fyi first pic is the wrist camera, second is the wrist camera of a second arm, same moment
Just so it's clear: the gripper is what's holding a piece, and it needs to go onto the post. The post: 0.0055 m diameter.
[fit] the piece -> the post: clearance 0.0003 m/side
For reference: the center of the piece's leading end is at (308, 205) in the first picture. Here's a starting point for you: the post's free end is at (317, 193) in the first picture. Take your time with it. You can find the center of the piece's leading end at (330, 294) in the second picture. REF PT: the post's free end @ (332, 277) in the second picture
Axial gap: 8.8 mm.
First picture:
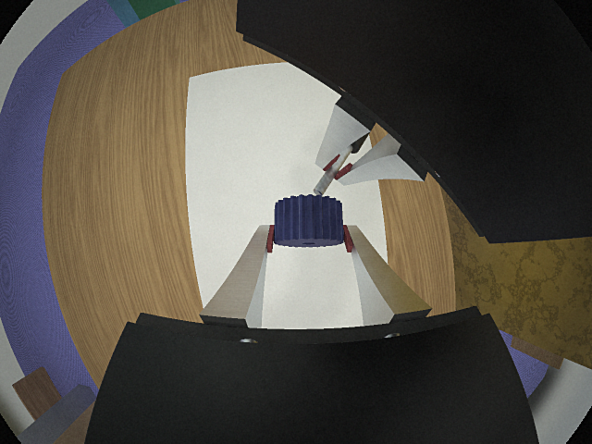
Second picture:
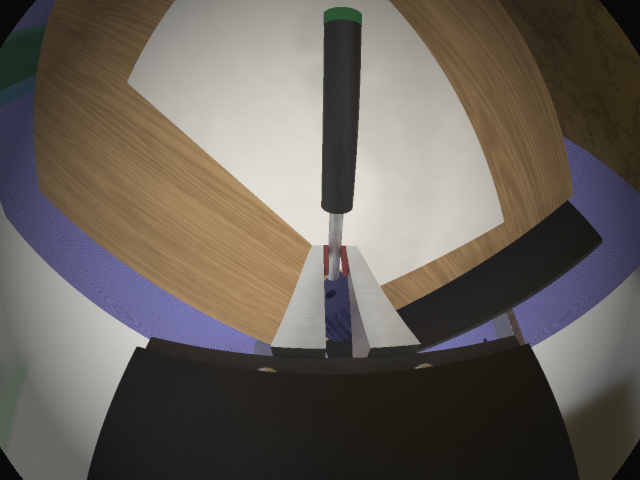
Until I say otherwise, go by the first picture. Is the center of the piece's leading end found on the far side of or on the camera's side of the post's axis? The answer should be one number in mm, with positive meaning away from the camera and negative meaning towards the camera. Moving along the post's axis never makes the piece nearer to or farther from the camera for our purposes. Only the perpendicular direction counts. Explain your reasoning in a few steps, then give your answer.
The first picture: leading end at (308, 205), post at (317, 193)
The second picture: leading end at (330, 294), post at (332, 277)
Let g be the gap along the axis, d the offset away from the first picture's camera, and s the offset to the right in the first picture
s ≈ -0.3 mm
In the first picture it looks 7.3 mm out along the axis: 0.92 g + 0.38 d = 7.3
In the second picture it looks 8.1 mm out along the axis: 0.75 g - 0.66 d + 0.03 s = 8.1
Solving: g = 8.9 mm, d = -2.2 mm
Answer: -2.2
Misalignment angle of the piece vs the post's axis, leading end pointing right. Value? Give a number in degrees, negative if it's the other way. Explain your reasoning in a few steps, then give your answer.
Leading end at (308, 205)
10 mm back along its center line: (308, 226)
If it were straight, that would be at (296, 222)
The difference has a component of 11.7 px right
At about 2.16 px/mm, that's 11.7 / 2.16 = 5.4 mm
Its tail end leans asin(5.4 / 10) = 33° that way, so its leading end points left
Answer: -33
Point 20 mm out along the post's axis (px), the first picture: (295, 226)
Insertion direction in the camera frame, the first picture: [0.54, -0.82, 0.19]
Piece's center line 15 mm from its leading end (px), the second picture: (344, 313)
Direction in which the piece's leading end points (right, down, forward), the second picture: [-0.52, -0.76, -0.38]
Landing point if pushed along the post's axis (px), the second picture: (331, 280)
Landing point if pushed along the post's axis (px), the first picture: (317, 191)
